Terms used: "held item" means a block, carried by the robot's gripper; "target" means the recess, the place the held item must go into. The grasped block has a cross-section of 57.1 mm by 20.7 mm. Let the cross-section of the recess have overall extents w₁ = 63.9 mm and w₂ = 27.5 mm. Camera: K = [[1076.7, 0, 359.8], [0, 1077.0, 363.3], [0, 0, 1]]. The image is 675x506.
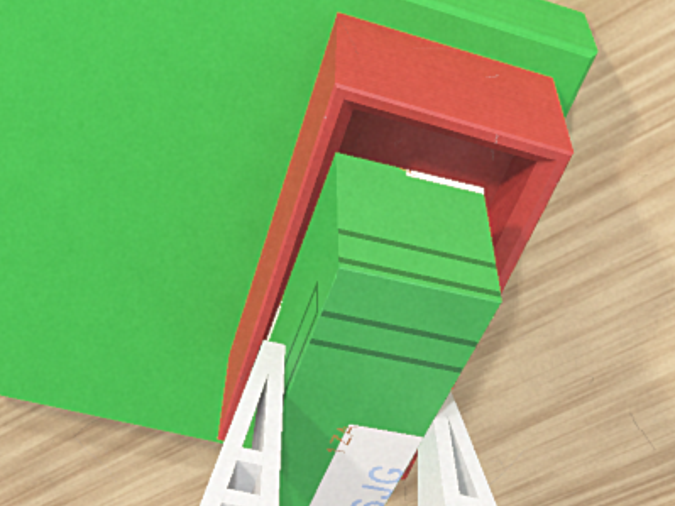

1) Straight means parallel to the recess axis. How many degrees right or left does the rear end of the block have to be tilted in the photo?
2° left.
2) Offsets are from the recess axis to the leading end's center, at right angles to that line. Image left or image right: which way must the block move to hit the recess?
Image right
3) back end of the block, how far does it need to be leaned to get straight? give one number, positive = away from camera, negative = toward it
-6°
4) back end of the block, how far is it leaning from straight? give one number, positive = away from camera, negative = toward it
+6°
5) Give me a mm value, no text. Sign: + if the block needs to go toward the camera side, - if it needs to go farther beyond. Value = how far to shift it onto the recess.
-3.9
